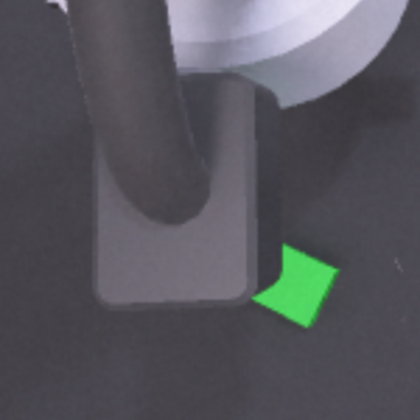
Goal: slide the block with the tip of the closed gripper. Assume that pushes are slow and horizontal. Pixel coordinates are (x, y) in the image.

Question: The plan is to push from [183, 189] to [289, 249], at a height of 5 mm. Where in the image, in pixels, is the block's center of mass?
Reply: [296, 284]

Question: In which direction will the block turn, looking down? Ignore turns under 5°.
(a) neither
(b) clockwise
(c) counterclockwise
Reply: b
